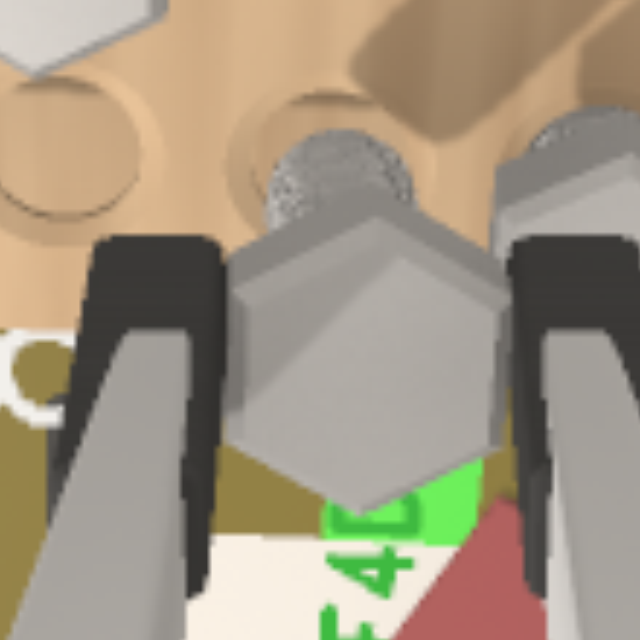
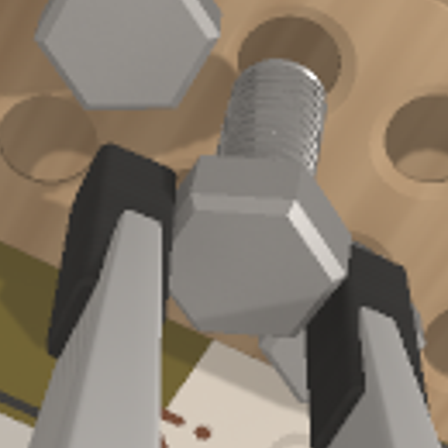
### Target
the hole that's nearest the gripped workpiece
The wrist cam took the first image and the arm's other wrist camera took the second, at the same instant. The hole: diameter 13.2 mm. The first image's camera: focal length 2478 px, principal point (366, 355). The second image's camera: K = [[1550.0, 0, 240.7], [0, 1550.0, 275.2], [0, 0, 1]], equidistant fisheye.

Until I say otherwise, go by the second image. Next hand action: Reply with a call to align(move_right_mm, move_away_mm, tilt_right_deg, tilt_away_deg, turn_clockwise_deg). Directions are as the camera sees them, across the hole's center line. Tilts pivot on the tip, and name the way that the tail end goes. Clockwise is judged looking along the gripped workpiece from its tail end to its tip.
align(1.4, -0.8, 8, -6, 0)
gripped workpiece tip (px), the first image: (339, 198)
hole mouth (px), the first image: (330, 169)
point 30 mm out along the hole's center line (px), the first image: (325, 372)
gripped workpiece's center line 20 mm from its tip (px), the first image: (355, 294)
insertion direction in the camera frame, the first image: [0.00, -0.54, 0.84]
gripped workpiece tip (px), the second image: (279, 97)
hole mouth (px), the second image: (289, 66)
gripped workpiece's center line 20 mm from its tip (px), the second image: (259, 193)
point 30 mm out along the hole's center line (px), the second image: (296, 182)
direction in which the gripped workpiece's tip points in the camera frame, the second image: [0.13, -0.63, 0.77]
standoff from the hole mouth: 7.1 mm
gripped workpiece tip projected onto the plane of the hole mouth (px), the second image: (278, 73)
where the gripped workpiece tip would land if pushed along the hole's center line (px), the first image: (340, 154)
